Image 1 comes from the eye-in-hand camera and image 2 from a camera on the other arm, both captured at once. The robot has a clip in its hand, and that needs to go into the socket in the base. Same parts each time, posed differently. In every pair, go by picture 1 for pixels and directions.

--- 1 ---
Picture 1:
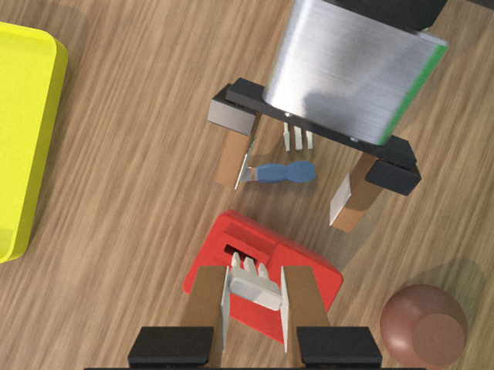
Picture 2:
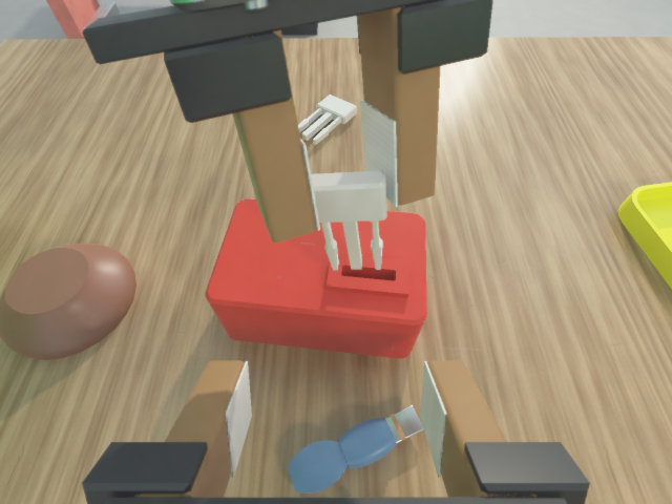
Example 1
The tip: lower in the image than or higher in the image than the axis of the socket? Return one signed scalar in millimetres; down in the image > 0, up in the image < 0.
2.1

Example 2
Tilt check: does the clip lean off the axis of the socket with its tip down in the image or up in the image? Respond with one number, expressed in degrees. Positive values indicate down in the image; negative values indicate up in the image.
-5

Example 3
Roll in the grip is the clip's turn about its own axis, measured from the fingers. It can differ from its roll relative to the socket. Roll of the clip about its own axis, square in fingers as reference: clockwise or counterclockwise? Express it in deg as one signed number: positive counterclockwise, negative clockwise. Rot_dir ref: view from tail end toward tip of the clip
-25
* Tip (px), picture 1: (247, 261)
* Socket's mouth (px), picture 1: (240, 255)
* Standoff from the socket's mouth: 5.0 mm

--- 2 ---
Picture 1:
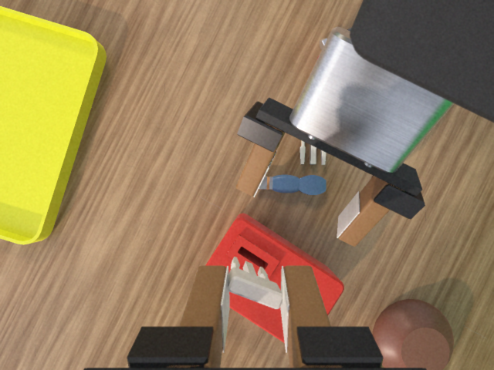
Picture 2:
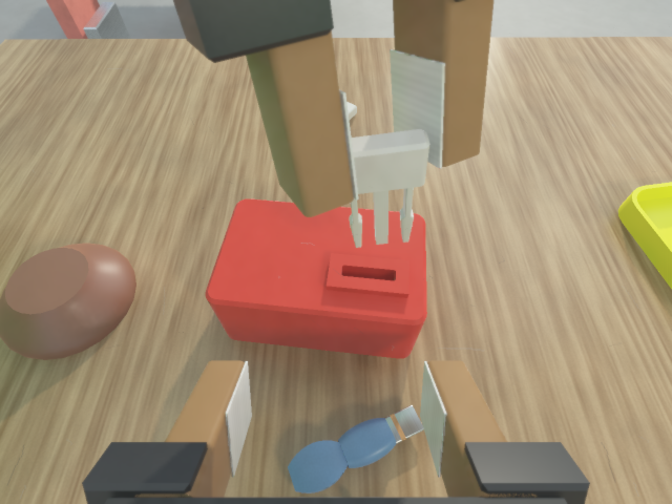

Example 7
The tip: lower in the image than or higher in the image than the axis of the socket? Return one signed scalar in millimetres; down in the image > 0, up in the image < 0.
-0.8

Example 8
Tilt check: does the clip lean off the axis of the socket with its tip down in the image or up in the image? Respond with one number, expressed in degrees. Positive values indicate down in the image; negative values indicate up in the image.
0

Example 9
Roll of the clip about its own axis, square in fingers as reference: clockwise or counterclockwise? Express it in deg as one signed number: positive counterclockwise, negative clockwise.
-23
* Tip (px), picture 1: (247, 265)
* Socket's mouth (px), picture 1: (252, 258)
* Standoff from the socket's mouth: 21.4 mm

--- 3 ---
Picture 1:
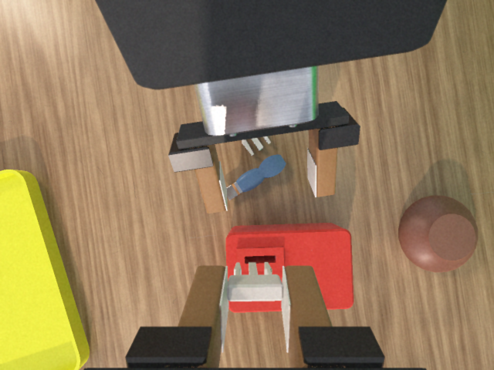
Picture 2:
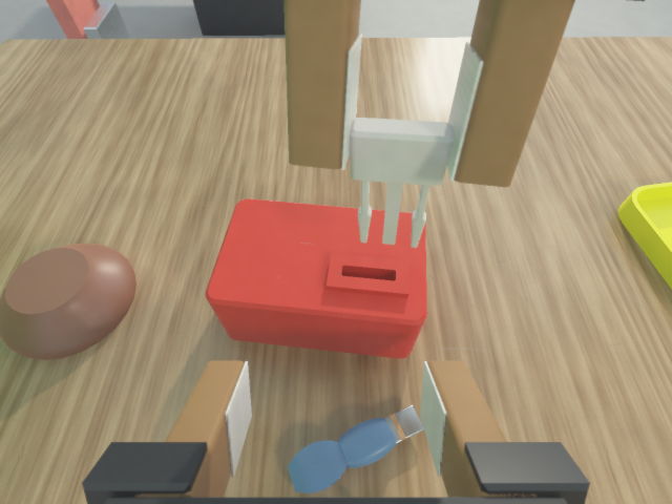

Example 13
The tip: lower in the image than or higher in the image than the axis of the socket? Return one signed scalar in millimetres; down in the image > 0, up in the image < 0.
-3.0

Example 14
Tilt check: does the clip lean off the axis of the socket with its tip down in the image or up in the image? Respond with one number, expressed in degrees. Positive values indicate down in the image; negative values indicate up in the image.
0

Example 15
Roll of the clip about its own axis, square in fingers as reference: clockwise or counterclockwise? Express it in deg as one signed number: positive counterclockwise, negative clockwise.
0
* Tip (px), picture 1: (252, 265)
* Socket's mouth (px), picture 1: (260, 259)
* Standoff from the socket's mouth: 27.3 mm

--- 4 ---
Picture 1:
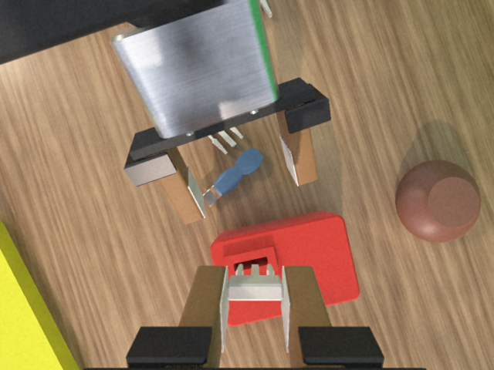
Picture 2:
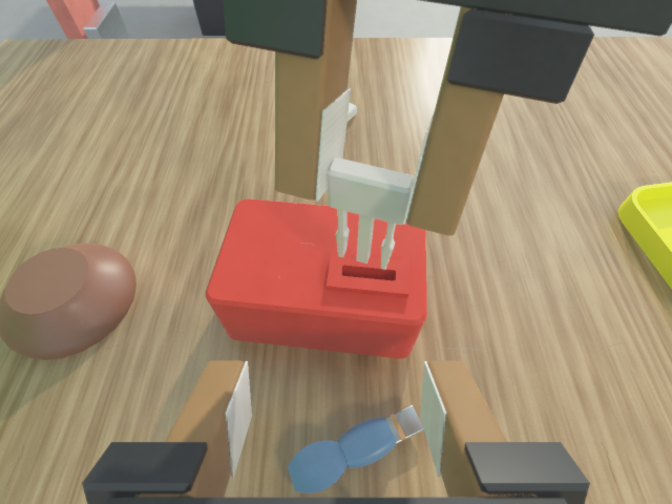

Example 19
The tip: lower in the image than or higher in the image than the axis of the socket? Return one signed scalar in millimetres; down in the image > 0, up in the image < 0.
-0.5

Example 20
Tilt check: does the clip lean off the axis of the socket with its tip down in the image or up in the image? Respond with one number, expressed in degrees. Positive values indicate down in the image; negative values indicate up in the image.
2

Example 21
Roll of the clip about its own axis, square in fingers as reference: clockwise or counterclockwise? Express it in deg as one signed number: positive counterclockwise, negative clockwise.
0
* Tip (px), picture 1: (255, 267)
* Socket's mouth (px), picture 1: (250, 264)
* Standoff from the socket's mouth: 9.8 mm
